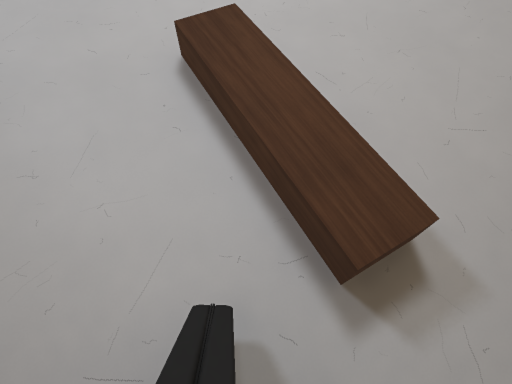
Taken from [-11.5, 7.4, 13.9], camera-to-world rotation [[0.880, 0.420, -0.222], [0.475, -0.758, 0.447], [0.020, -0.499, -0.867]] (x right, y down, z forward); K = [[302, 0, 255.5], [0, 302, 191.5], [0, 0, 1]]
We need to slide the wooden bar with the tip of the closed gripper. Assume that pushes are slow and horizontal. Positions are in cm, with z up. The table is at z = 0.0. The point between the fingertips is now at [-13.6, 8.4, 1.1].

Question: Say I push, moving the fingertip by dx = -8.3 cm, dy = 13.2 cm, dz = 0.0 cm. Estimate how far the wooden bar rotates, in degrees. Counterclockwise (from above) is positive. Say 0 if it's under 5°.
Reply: -10

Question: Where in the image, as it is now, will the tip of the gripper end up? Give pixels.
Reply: [213, 57]

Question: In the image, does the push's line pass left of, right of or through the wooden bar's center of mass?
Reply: Left of it

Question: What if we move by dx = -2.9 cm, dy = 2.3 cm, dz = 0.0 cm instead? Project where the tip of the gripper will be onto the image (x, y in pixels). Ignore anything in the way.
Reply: [186, 231]
